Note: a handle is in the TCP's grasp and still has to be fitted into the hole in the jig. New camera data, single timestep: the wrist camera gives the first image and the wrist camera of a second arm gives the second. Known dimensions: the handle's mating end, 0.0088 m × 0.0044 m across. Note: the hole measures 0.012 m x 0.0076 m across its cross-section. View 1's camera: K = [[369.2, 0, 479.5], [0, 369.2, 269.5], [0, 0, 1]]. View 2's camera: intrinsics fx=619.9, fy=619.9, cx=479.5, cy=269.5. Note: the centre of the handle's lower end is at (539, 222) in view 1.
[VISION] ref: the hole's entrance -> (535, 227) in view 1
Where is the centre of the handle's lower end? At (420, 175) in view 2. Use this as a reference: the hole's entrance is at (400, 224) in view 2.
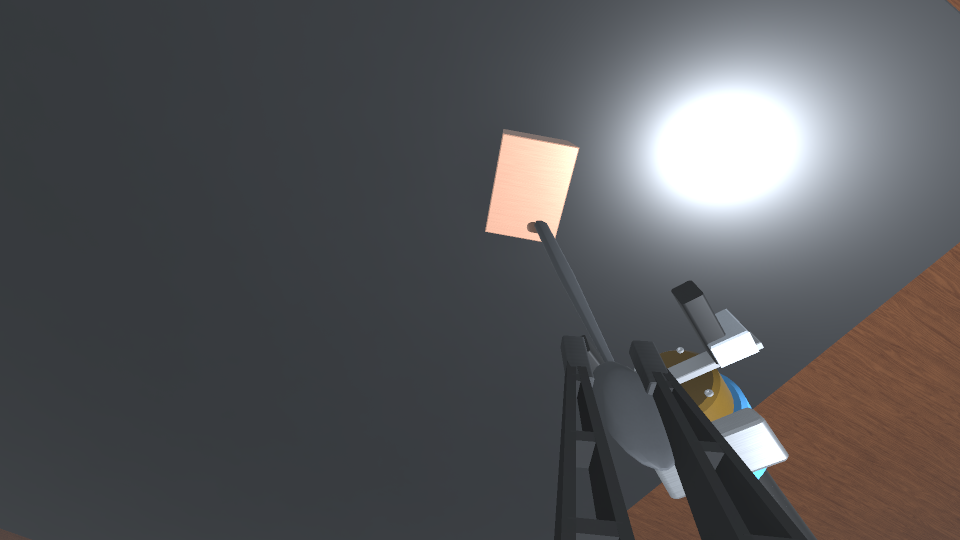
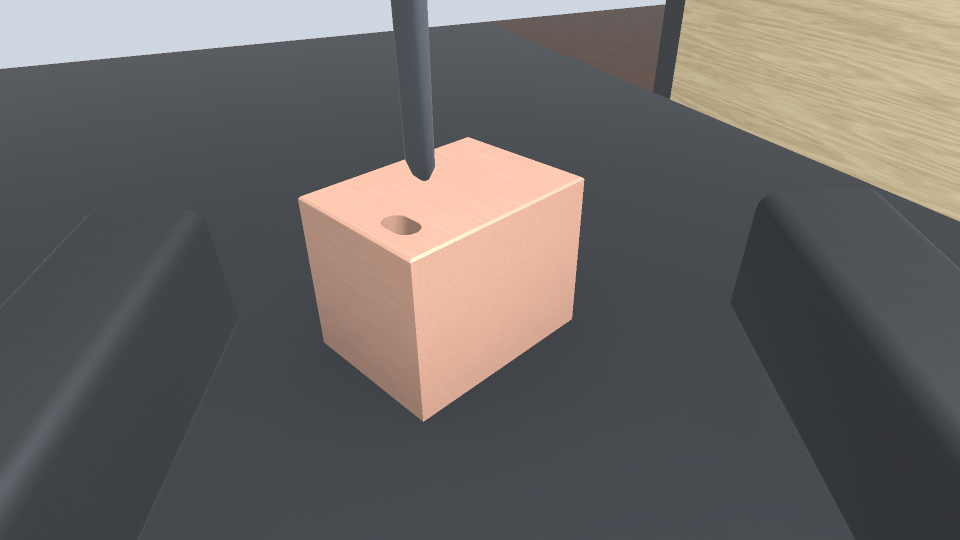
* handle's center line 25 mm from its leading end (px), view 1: (549, 241)
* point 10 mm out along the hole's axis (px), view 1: (536, 232)
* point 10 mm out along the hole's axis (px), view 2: (397, 188)
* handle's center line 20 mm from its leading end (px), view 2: (416, 105)
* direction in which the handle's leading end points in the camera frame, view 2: [-0.02, 0.68, 0.73]
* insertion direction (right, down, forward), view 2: [0.01, 0.84, 0.53]
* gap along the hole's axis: 11.3 mm
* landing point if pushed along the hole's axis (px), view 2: (423, 215)
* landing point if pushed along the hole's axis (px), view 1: (538, 217)
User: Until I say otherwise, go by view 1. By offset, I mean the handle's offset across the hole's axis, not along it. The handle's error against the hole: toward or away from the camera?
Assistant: Toward
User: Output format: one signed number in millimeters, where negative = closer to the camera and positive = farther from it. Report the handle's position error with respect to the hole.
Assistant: -6.5
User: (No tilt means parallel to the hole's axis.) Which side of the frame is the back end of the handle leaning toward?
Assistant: Right
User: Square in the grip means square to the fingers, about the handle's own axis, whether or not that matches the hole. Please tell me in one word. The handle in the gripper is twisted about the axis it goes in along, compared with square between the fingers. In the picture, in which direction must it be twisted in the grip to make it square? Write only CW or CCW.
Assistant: CCW
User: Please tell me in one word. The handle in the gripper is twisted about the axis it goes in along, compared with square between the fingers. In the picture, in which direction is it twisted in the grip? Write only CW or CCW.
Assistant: CW
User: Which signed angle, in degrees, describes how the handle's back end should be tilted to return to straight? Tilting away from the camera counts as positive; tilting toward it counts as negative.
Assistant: -14°
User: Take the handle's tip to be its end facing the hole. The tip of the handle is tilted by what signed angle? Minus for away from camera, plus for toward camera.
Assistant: +14°
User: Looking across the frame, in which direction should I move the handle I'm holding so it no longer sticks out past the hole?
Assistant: To the left.
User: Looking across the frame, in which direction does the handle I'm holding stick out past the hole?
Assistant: To the right.
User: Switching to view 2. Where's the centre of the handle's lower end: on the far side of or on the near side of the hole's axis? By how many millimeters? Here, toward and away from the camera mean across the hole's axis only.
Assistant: 4.4 mm to the far side
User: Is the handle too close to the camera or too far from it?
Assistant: Too far
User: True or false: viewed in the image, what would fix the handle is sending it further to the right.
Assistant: False
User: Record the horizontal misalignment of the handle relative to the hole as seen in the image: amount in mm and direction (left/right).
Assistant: 5.9 mm right
